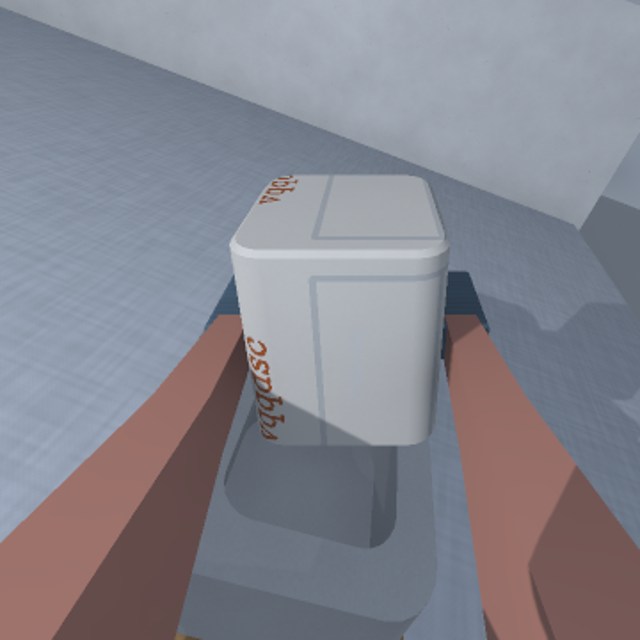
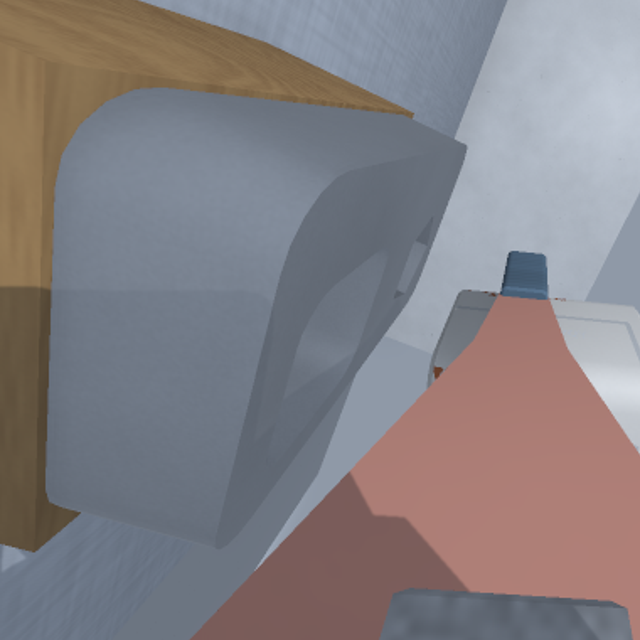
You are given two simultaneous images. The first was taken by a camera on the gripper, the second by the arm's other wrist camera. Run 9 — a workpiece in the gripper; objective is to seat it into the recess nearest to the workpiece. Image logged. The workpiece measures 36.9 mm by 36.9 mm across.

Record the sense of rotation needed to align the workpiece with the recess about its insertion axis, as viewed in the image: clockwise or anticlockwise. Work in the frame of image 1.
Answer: clockwise
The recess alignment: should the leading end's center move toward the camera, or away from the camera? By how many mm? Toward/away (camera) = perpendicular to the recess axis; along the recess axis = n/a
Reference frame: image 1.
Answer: 0.0 mm
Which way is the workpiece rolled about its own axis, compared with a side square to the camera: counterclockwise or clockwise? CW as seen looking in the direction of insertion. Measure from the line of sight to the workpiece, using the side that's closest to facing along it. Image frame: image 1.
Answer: clockwise
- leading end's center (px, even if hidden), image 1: [350, 377]
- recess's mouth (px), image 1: [321, 445]
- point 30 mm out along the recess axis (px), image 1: [356, 364]
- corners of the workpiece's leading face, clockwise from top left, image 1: [290, 328], [417, 328], [433, 444], [258, 444]
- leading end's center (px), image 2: [446, 384]
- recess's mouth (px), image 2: [336, 345]
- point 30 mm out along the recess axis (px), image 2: [463, 391]
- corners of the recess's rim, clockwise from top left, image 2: [309, 304], [395, 237], [351, 367], [257, 487]
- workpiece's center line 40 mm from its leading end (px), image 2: [615, 399]
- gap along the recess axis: 25.7 mm
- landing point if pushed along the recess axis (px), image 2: [336, 344]
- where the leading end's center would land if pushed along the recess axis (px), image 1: [321, 445]
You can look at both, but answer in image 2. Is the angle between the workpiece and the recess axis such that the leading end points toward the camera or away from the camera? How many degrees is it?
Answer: away, 12°
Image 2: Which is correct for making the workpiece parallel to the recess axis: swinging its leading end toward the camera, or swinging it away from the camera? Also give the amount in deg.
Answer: toward, 12°
